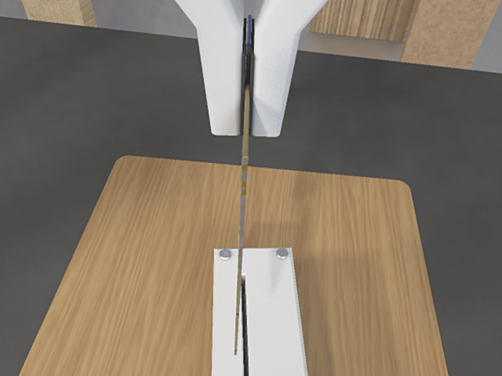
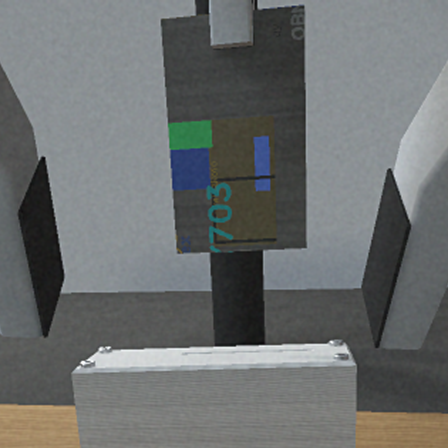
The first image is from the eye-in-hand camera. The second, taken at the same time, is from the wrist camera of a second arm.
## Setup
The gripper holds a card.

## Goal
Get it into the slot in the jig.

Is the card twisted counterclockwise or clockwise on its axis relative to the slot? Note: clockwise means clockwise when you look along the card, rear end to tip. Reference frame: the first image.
clockwise
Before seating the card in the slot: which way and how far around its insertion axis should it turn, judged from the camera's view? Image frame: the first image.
counterclockwise 3°
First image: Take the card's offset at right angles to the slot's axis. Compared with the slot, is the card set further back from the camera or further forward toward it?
Further forward
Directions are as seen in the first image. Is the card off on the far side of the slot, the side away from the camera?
No
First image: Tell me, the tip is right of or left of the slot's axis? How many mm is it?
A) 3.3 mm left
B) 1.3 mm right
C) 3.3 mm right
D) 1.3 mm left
A
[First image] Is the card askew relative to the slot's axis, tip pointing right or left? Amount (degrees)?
left, 1°
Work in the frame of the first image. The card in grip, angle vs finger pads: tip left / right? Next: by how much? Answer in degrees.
left, 1°
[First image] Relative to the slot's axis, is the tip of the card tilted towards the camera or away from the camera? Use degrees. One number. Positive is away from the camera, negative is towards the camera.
0
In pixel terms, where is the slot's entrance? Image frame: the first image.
[244, 329]
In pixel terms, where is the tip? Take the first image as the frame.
[238, 281]
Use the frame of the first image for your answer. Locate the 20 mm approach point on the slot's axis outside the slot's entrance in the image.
[245, 307]
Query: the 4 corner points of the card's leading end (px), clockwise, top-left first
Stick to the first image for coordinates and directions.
[238, 225], [241, 225], [237, 351], [234, 351]
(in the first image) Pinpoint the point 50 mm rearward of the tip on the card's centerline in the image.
[242, 186]
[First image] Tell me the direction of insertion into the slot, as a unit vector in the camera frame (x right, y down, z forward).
[-0.03, 0.68, 0.73]
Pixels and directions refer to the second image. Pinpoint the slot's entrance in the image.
[246, 351]
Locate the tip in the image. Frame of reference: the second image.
[241, 251]
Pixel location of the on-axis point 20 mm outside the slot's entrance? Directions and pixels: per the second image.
[245, 304]
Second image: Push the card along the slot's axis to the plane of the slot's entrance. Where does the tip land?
[244, 350]
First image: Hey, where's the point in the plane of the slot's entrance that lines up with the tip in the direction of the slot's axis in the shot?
[237, 332]
